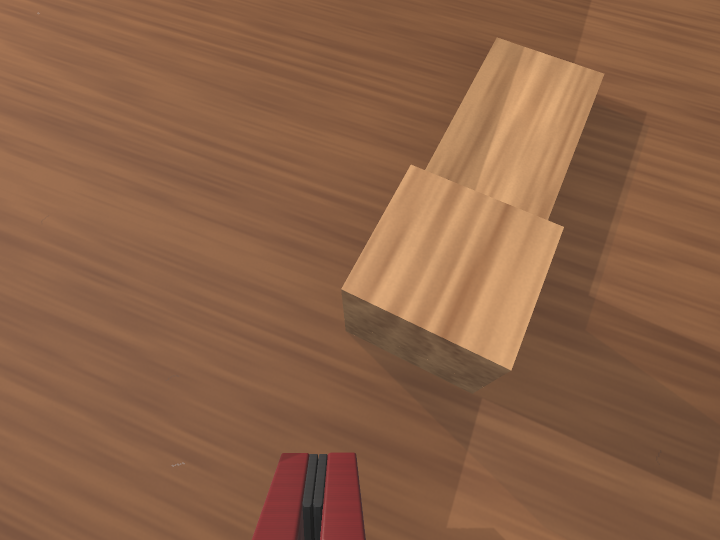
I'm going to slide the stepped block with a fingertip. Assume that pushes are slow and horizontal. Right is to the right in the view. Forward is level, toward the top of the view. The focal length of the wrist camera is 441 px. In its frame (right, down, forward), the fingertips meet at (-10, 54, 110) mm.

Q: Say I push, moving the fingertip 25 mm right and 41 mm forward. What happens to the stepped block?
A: It slides along with almost no turn.

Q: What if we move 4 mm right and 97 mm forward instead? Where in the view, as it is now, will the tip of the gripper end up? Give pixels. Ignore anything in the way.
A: (343, 165)

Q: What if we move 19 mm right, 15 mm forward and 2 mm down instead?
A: (395, 420)

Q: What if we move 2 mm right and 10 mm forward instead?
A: (330, 442)
